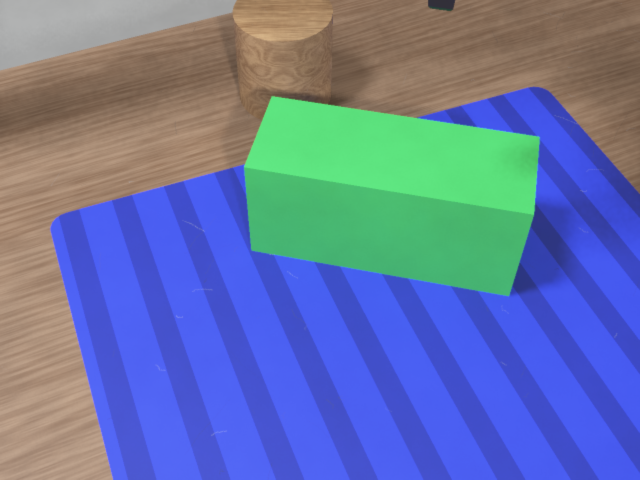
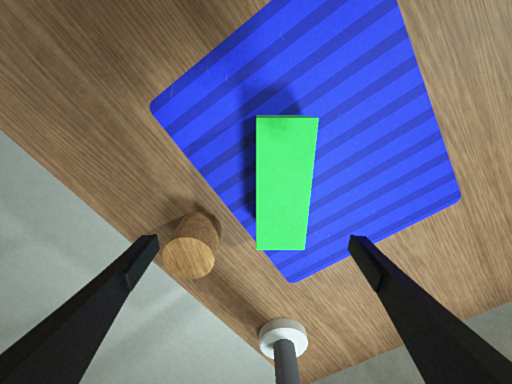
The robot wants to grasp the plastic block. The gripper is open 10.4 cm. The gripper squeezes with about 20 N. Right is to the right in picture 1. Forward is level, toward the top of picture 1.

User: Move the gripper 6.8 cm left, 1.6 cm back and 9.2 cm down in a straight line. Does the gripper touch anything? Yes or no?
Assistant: No
